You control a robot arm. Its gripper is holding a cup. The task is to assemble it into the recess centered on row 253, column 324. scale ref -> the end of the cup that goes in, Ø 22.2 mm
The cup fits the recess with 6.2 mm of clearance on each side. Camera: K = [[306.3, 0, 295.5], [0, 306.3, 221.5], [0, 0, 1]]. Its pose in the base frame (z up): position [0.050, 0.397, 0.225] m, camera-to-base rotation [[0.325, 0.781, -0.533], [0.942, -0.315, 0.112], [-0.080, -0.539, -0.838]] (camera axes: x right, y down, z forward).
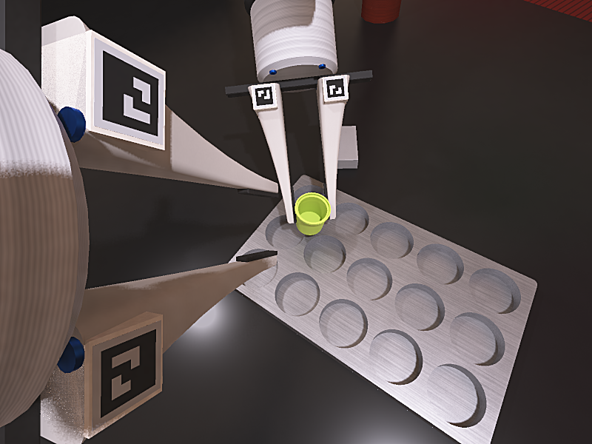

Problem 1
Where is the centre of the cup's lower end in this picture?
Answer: (309, 222)
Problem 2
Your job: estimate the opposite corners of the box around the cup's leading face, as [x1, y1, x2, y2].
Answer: [296, 211, 322, 235]
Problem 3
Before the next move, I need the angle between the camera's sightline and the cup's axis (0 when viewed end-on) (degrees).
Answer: 27 deg
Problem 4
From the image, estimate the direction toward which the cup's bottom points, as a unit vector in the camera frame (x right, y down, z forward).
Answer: [-0.07, 0.45, 0.89]
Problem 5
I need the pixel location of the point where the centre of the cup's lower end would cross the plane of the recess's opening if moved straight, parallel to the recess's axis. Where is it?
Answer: (310, 230)
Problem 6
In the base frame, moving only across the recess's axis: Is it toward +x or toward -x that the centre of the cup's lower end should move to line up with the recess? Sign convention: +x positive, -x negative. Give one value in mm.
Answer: +25
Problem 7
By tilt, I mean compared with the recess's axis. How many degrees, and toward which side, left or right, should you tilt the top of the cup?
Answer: 8 degrees, left
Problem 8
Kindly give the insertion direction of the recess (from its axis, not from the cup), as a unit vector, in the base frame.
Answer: [0.00, 0.00, -1.00]
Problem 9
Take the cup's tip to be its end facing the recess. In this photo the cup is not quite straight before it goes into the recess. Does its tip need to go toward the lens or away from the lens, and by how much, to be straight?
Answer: Toward the lens, 6°
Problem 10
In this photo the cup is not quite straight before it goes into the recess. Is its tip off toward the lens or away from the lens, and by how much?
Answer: Away from the lens, 6°
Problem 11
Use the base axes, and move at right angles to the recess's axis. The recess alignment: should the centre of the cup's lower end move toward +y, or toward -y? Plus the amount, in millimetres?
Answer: +y, 4 mm
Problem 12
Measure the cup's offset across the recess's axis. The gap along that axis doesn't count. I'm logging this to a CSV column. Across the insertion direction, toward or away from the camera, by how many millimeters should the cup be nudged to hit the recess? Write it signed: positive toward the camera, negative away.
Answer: 22
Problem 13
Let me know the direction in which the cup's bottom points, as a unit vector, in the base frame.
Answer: [-0.15, -0.10, -0.98]
